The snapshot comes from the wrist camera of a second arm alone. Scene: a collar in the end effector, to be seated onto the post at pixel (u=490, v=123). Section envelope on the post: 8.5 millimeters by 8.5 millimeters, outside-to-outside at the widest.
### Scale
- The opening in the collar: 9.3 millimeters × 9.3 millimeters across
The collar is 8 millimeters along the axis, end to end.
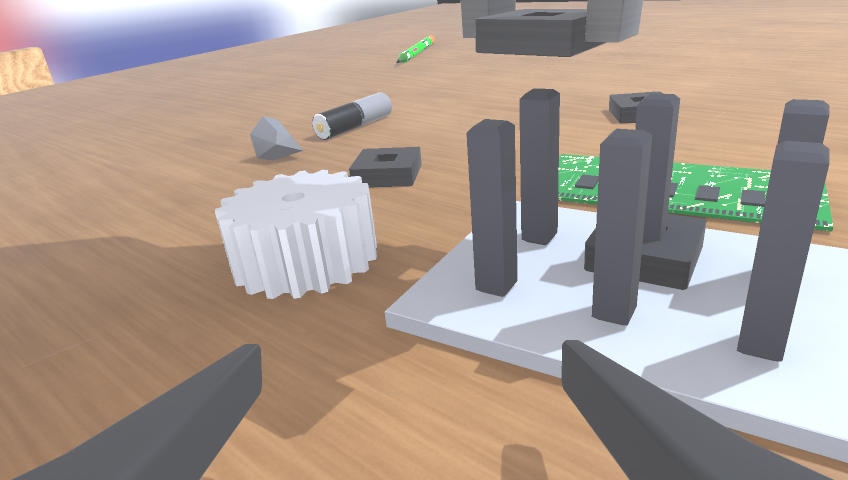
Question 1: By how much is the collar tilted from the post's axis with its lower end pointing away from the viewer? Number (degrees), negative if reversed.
-2
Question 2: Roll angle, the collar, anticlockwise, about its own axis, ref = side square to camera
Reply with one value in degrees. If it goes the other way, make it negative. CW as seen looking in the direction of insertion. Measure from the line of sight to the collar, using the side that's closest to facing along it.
-25
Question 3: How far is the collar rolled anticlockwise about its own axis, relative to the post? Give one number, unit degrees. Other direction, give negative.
-4
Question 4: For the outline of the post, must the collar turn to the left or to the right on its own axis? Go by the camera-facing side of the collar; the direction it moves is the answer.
right
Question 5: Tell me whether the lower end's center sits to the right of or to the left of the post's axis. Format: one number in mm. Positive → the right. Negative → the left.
+13.1
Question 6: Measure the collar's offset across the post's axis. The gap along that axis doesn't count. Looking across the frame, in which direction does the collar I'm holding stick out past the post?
To the right.
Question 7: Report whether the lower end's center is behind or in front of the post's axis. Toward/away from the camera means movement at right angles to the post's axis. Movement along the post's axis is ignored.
behind
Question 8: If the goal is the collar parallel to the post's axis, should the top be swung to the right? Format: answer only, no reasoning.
no
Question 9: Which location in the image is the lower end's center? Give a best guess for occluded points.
(542,47)
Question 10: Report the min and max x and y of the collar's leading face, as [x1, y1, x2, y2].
[473, 39, 609, 57]
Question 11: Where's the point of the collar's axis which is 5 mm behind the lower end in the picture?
(543,27)
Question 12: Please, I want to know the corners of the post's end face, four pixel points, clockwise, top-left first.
(473,125), (484,118), (507,120), (496,127)
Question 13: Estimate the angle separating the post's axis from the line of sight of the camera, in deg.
74°
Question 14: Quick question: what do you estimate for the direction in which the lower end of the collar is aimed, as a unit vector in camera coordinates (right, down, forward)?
[0.05, 0.90, 0.43]
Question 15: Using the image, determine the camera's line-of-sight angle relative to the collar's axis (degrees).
82°
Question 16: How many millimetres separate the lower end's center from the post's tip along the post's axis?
11.3 mm
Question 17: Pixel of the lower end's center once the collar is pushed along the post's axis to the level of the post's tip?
(542,90)
